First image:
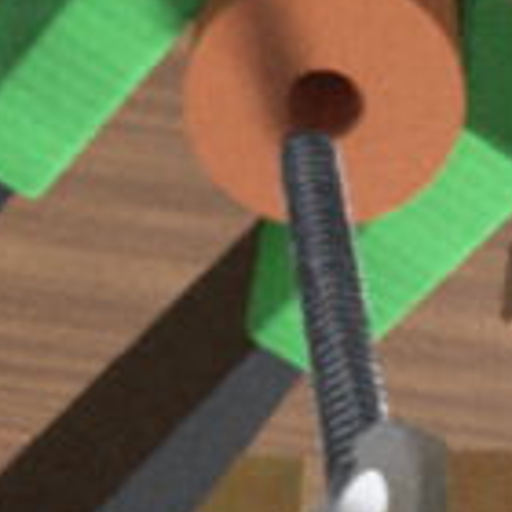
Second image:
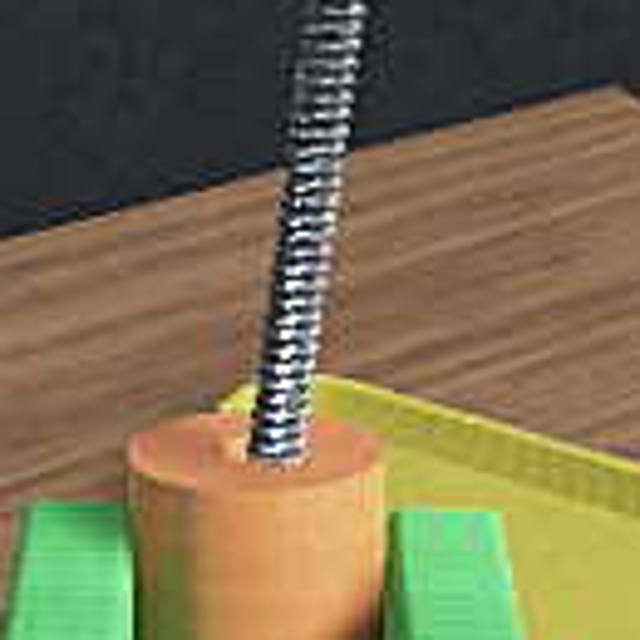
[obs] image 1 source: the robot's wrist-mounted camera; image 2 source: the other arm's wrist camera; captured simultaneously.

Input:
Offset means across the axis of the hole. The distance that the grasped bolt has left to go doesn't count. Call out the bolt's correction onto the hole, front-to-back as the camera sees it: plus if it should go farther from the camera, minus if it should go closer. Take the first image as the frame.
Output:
-3.3 mm
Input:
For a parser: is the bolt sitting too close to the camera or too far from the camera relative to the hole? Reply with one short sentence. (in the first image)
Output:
It is too far from the camera.
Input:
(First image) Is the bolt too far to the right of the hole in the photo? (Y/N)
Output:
N
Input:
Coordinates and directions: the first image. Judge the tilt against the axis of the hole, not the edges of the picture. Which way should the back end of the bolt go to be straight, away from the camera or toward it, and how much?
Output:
Toward the camera, 5.6 degrees.
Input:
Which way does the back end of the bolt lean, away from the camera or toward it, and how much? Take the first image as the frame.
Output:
Away from the camera, 5.6 degrees.
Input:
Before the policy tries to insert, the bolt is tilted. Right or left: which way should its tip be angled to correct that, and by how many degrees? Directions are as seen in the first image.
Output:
Right, 5.9 degrees
